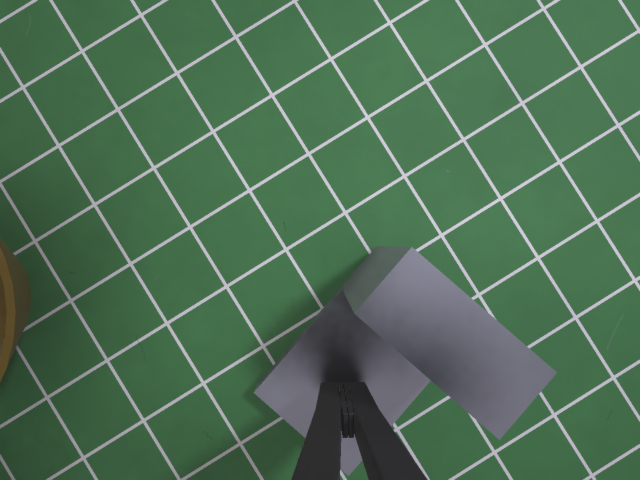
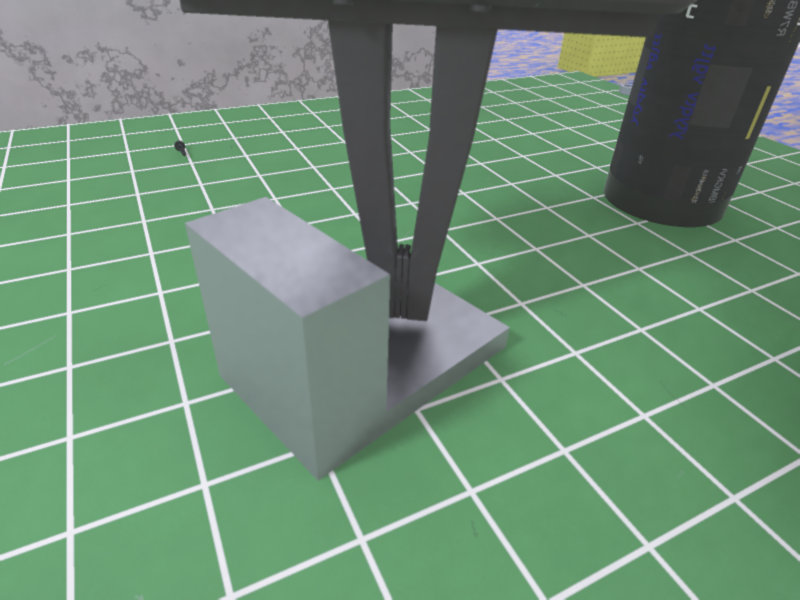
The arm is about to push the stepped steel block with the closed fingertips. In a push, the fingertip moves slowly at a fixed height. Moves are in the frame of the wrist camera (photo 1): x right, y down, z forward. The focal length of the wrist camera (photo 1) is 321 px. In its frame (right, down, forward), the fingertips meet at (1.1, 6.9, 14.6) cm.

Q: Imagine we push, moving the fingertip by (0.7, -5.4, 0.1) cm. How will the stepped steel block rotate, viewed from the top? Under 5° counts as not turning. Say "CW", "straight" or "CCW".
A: CW

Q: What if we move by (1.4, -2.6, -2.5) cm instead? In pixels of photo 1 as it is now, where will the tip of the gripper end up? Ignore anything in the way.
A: (383, 353)
